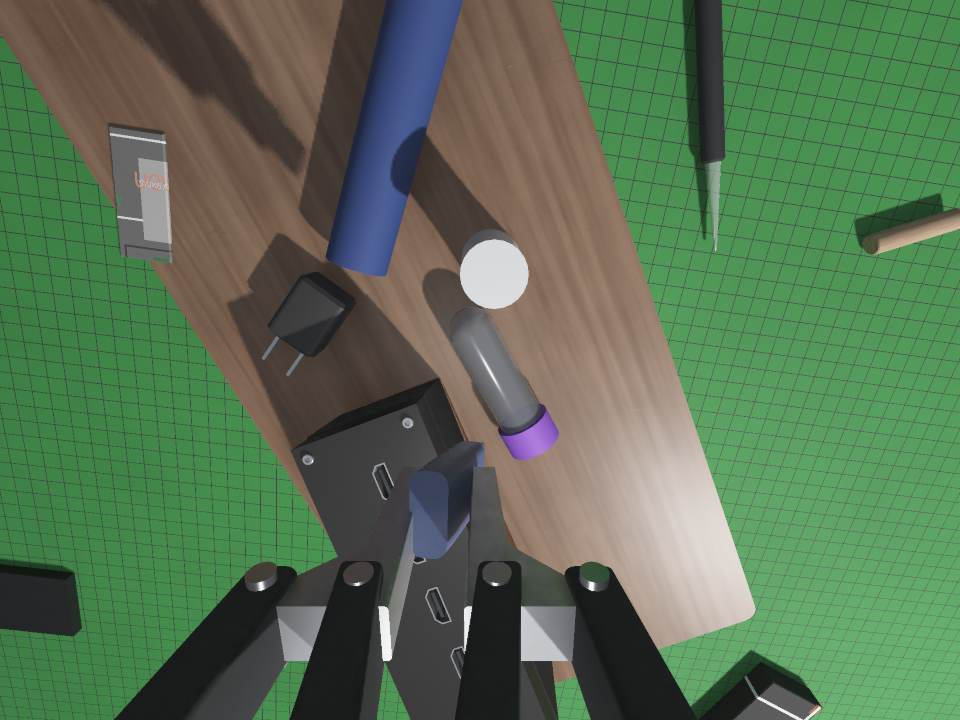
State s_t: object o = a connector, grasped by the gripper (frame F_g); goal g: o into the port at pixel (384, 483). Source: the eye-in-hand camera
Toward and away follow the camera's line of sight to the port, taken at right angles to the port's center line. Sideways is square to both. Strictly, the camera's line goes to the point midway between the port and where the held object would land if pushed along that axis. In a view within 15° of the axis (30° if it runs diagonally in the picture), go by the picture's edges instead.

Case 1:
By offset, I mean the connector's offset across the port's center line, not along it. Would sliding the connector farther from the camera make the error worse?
No
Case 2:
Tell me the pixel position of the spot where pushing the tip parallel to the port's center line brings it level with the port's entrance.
(484, 428)
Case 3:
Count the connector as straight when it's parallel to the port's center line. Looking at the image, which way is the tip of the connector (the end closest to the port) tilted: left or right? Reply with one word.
right
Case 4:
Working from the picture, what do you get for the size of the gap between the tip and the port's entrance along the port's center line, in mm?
38 mm
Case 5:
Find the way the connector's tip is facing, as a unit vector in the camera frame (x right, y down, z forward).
[0.21, 0.01, 0.98]
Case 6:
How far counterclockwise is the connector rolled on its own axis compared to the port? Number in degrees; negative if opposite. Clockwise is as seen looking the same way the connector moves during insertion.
-21
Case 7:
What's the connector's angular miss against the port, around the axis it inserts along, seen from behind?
21 degrees clockwise
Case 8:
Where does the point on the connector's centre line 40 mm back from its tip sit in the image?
(431, 511)
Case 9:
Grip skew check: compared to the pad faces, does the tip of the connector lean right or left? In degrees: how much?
Right, 12°
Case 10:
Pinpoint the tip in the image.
(476, 466)
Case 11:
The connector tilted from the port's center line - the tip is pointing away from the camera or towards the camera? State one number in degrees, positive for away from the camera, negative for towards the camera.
3
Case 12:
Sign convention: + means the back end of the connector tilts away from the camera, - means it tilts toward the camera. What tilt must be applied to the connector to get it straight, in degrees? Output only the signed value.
+3
